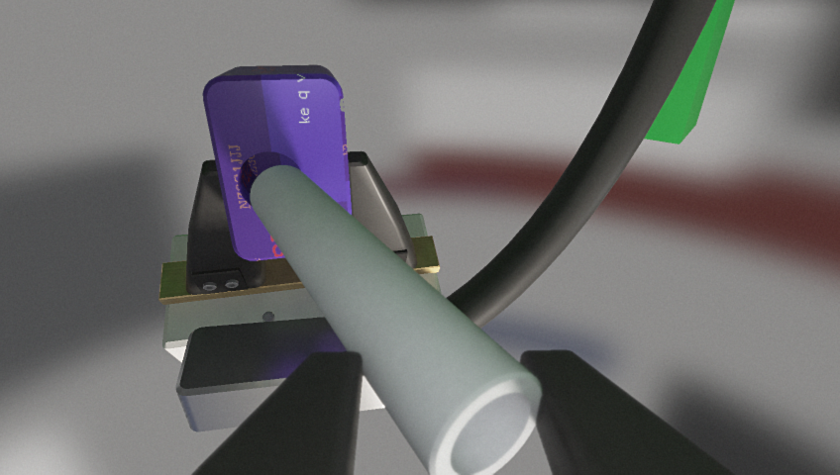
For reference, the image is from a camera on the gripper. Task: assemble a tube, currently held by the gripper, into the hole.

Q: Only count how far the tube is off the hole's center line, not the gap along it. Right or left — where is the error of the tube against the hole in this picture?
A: Right
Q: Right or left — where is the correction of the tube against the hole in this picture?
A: Left
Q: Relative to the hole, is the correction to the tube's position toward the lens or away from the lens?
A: Toward the lens
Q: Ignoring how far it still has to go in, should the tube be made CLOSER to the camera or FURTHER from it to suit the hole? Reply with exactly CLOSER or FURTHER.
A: CLOSER
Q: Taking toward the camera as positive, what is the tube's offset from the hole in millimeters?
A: -1 mm
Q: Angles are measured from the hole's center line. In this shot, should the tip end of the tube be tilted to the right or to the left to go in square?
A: It should be tilted to the right.
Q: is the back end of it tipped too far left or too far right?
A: right
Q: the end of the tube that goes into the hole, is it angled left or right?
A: left
